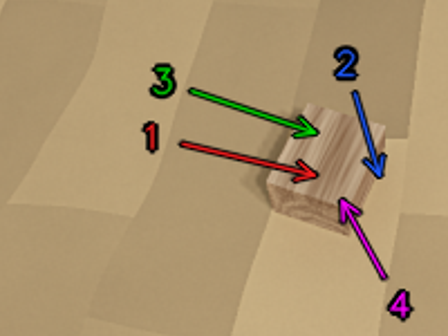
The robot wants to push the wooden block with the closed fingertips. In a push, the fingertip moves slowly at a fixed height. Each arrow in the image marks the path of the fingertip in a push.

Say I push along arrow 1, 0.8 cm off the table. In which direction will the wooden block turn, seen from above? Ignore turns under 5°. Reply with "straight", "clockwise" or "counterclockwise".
counterclockwise
